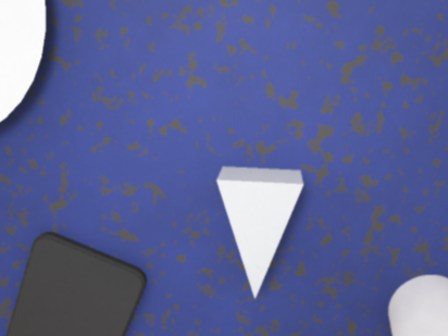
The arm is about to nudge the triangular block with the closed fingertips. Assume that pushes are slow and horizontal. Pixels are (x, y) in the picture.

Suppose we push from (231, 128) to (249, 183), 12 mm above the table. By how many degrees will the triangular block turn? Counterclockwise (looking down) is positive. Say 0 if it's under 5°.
0
